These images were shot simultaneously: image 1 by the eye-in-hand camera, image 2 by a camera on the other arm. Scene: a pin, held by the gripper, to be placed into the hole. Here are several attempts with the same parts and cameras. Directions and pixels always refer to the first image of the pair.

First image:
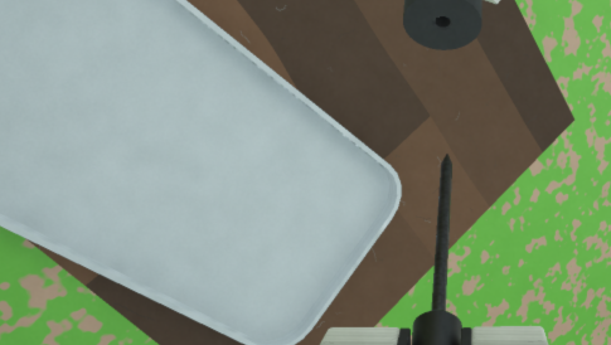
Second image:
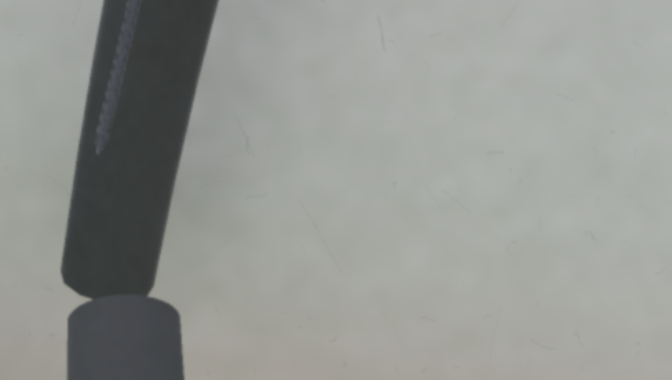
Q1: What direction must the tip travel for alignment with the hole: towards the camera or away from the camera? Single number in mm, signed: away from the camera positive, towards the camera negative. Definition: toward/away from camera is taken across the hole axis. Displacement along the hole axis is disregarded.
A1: -2.8

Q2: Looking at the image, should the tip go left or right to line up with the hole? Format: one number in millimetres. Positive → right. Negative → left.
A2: -1.6

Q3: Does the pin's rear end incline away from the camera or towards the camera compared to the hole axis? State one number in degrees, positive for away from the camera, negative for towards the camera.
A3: -16.5

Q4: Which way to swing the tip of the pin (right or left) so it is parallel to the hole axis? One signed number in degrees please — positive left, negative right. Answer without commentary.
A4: 1.1

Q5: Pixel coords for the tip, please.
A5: (447, 154)

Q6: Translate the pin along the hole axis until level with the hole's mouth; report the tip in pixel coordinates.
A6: (450, 33)

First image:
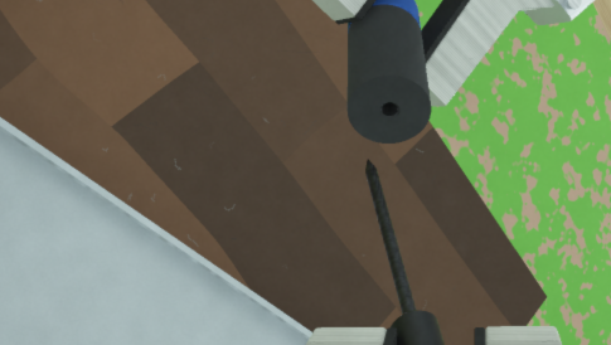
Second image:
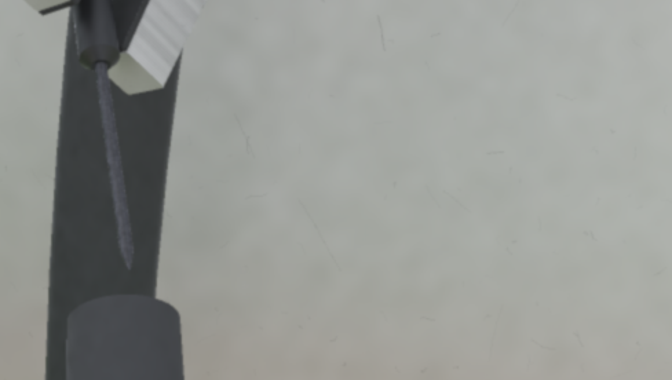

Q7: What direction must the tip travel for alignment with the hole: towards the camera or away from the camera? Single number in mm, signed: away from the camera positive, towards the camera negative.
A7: -2.5

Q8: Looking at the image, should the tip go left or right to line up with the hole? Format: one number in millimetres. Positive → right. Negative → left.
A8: 4.1

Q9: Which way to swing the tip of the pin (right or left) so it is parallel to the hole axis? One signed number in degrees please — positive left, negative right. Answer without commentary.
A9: -8.4

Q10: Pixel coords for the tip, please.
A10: (368, 159)

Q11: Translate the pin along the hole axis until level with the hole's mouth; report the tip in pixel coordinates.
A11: (367, 122)
